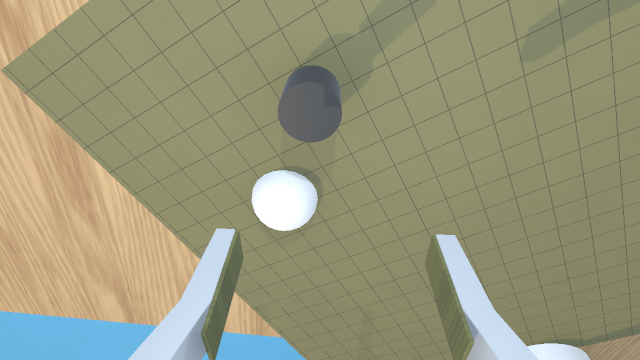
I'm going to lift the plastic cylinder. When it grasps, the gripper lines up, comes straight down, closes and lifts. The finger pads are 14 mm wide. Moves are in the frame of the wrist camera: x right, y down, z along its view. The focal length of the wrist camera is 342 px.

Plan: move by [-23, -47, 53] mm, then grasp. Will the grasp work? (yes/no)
no

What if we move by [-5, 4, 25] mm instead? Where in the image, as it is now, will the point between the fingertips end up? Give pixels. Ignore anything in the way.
[320, 245]

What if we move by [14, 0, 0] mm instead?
[374, 246]

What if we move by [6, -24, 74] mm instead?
[338, 178]

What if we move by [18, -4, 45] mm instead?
[369, 219]

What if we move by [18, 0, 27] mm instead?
[374, 234]

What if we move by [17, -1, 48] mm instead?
[364, 226]

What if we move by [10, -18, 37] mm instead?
[352, 191]

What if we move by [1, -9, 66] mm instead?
[331, 205]
